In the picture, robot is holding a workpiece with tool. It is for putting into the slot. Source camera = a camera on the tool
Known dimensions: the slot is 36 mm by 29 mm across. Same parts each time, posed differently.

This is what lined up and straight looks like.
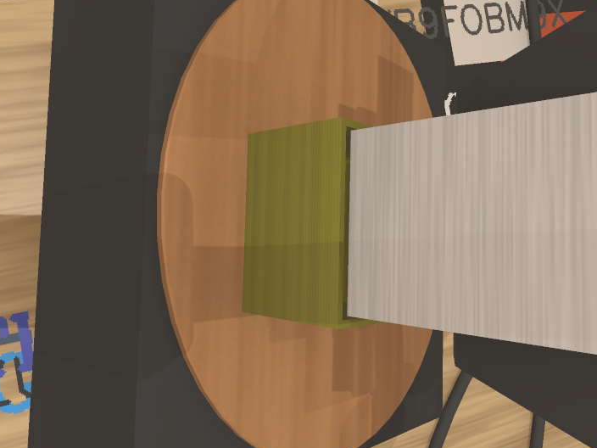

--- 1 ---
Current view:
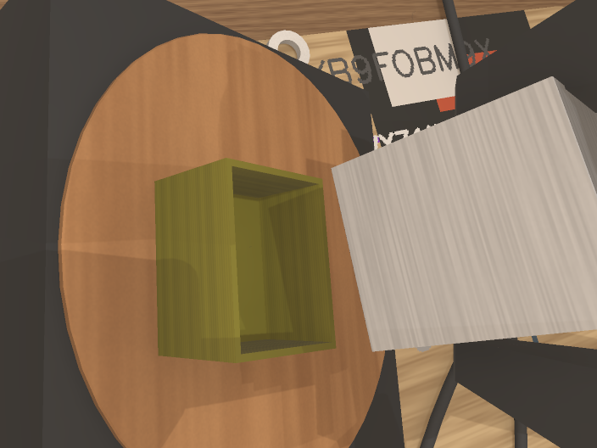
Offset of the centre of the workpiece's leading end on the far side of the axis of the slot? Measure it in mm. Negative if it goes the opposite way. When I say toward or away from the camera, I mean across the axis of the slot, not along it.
12.2
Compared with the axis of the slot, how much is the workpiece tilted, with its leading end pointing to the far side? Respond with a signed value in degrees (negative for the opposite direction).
-0.3
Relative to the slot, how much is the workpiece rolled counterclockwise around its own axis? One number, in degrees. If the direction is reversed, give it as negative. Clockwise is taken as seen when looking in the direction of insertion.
1.1
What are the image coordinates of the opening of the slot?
[284, 259]
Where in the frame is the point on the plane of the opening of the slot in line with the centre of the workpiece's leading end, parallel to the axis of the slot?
[319, 262]
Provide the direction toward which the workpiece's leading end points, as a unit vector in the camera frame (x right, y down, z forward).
[-0.63, 0.29, 0.72]

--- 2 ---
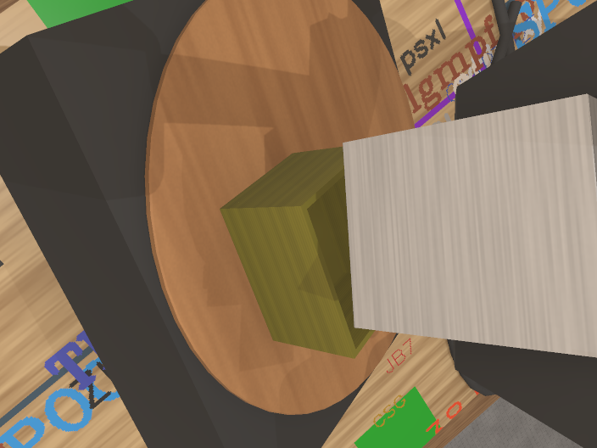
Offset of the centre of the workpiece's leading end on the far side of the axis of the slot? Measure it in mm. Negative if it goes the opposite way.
-9.7
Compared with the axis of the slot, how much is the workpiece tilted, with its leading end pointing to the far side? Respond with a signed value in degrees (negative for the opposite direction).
1.7
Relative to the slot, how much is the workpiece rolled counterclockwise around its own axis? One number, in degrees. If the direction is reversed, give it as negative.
-28.6
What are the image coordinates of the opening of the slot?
[363, 247]
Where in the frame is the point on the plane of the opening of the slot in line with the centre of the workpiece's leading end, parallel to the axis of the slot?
[340, 231]
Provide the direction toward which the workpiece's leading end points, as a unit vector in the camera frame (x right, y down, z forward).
[-0.63, 0.07, 0.77]

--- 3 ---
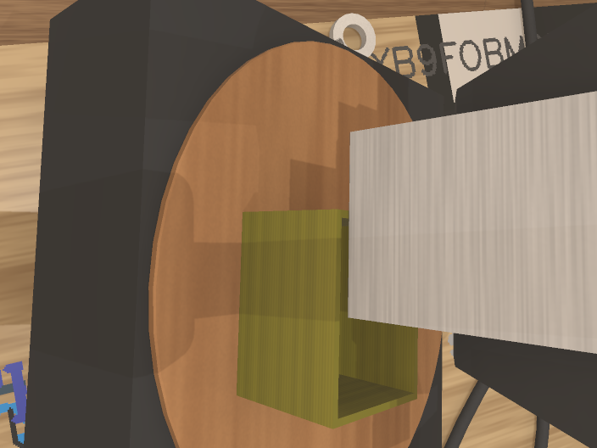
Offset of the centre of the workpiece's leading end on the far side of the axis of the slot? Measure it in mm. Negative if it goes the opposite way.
0.4
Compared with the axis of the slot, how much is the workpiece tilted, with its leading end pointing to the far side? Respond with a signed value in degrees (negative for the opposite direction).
0.0
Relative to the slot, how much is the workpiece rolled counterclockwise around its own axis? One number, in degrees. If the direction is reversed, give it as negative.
0.2
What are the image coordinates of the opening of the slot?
[380, 312]
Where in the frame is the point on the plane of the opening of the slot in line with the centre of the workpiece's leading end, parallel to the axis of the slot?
[384, 227]
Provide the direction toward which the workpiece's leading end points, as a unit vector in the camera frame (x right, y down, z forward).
[-0.65, 0.03, 0.76]
